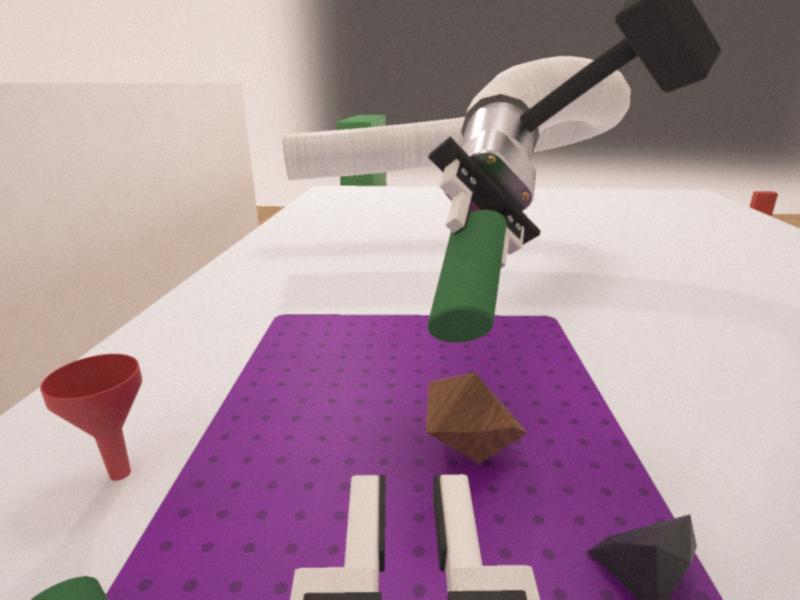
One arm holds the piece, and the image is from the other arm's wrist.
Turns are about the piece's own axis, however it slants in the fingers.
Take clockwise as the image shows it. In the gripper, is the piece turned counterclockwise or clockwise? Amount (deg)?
clockwise, 11.1°
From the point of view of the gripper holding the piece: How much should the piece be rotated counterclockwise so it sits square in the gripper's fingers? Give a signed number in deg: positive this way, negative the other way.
-11.1
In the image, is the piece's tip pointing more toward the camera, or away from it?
toward
